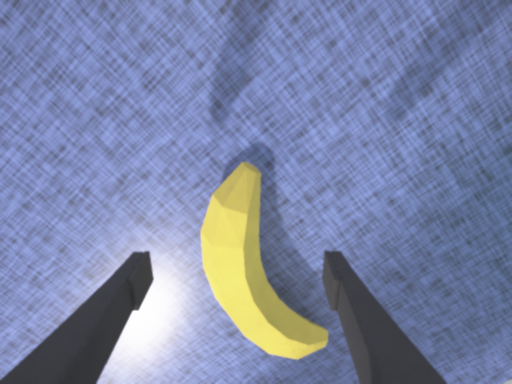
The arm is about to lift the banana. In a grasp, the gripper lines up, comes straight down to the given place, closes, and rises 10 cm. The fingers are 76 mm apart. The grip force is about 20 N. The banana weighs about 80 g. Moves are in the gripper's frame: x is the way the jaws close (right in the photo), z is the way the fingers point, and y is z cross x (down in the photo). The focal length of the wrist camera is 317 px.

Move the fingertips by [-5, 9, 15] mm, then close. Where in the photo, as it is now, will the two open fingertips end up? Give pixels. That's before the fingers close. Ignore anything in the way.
[154, 263] and [306, 262]

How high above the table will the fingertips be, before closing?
37 mm

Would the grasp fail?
Yes.

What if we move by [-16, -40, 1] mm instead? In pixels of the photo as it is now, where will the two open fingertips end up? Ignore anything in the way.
[101, 179] and [290, 178]

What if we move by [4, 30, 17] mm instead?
[176, 292] and [319, 292]

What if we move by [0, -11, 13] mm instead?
[157, 228] and [319, 228]

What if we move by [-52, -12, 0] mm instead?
[28, 242] and [203, 242]

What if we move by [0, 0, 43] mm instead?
[175, 220] and [308, 220]

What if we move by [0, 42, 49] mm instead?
[184, 275] and [303, 275]
